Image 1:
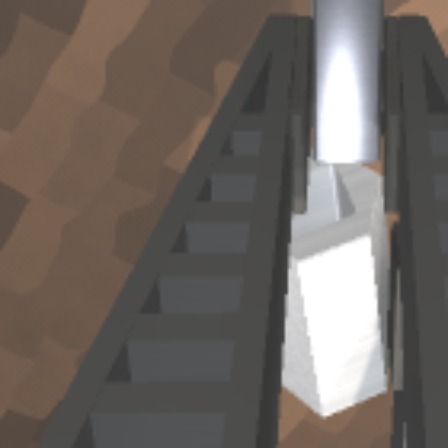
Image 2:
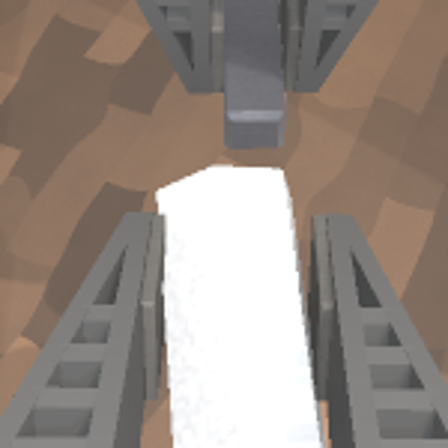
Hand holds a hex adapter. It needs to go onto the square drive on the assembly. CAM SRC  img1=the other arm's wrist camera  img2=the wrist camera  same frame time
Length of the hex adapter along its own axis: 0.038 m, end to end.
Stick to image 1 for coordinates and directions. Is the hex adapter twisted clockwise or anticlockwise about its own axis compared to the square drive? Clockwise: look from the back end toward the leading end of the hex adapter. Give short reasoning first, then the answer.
Across its leading end, its midline runs from [247, 222] to [377, 175]
Matched to the square drive, that would run from [245, 203] to [381, 194]
So it's rolled about 20° clockwise
Final answer: Clockwise

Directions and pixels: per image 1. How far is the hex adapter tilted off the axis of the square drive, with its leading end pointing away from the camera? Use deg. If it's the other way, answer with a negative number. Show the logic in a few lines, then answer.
Leading end at [313, 198]
30 mm back along its center line: [331, 324]
If it were straight, that would be at [313, 353]
The difference has a component of 26.2 px further from the camera
At about 5.27 px/mm, that's 26.2 / 5.27 = 5.0 mm
Its back end leans asin(5.0 / 30) = 10° that way, so its leading end points nearer to the camera
Final answer: -10

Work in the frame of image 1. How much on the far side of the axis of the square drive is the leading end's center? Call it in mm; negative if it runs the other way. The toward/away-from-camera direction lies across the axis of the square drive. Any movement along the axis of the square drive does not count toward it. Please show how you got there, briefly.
Image 1: leading end at [313, 198], square drive at [346, 145]
Image 2: leading end at [225, 192], square drive at [254, 135]
Let g be the gap along the axis, d the offset away from image 1's camera, and s the offset to the right in image 1
s ≈ -4.6 mm
In image 1 it looks 7.4 mm out along the axis: 0.78 g - 0.63 d - 0.01 s = 7.4
In image 2 it looks 8.2 mm out along the axis: 0.82 g + 0.57 d + 0.04 s = 8.2
Solving: g = 9.9 mm, d = 0.5 mm
Final answer: +0.5

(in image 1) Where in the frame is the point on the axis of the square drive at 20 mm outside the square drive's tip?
[344, 255]

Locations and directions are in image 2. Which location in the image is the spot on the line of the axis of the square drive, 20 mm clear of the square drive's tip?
[258, 251]

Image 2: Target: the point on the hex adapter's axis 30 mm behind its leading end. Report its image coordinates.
[247, 405]

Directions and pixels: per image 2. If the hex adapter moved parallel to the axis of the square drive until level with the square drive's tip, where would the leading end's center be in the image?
[224, 137]

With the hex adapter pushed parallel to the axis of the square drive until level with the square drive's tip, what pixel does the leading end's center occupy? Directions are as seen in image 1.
[313, 143]

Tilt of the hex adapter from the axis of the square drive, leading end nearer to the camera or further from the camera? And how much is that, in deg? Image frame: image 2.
Nearer, 10 degrees

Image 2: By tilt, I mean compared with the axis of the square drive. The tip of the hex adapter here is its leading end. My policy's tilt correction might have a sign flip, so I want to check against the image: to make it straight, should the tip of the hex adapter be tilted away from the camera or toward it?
The tip should be tilted away from the camera.
